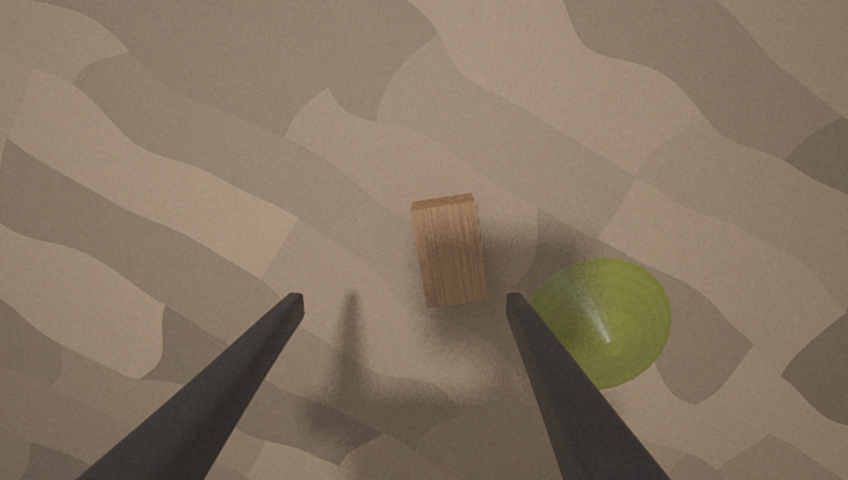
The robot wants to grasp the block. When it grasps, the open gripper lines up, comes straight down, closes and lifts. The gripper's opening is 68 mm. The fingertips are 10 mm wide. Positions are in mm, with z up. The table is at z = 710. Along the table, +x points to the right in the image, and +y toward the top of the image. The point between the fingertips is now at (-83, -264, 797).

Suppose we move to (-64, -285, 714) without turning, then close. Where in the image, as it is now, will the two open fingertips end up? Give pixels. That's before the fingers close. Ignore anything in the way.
(385, 275) and (513, 275)

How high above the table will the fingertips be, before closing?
4 mm

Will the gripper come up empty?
No.

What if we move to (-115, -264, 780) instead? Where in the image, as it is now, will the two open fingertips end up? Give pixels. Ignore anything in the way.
(232, 284) and (412, 284)

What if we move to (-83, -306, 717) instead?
(351, 313) and (478, 313)
